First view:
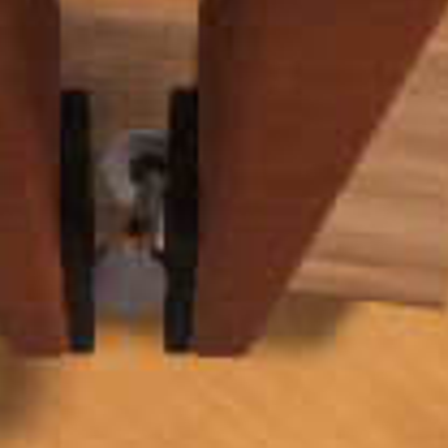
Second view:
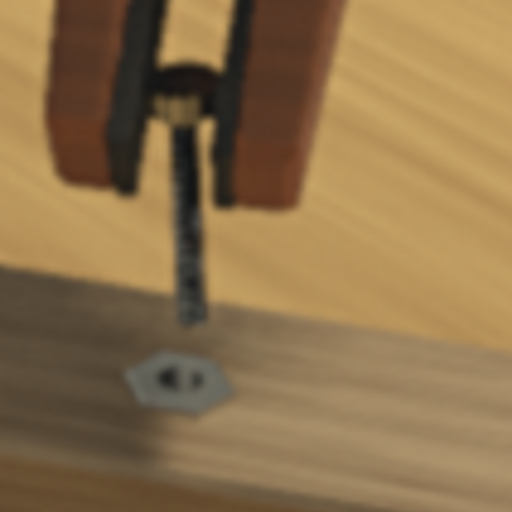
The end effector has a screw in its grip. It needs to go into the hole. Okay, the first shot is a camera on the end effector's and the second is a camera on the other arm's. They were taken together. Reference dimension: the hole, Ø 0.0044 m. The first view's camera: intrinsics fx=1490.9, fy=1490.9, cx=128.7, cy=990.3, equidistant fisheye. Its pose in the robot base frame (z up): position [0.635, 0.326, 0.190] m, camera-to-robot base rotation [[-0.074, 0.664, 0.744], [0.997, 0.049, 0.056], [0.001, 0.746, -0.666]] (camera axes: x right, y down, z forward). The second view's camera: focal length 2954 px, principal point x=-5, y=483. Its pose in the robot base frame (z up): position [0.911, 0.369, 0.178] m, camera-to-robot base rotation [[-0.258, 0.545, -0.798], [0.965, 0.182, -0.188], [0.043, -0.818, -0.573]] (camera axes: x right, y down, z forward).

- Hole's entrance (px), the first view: x=147, y=170
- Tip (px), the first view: x=153, y=186
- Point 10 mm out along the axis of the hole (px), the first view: x=148, y=197
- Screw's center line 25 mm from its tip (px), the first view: x=128, y=281
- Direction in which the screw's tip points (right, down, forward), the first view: [0.10, -0.78, 0.62]
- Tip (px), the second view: x=191, y=320
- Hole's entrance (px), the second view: x=180, y=379
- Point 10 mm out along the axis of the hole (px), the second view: x=188, y=287
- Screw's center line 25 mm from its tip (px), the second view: x=182, y=82
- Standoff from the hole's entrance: 6.5 mm
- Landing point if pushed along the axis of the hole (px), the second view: x=186, y=379
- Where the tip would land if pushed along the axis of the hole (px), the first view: x=152, y=169
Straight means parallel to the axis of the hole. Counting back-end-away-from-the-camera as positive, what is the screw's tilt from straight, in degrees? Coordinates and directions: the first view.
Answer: 3.1 degrees
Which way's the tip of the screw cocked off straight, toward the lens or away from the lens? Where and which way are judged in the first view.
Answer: Toward
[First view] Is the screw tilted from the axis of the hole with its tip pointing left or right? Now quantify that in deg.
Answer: Right, 6.2°
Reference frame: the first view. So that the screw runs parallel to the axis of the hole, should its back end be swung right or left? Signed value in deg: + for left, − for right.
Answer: -6.2
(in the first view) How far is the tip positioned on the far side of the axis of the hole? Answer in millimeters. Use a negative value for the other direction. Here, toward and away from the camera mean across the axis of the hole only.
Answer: -0.1
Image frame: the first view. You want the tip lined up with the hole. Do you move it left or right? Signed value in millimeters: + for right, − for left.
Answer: -0.6
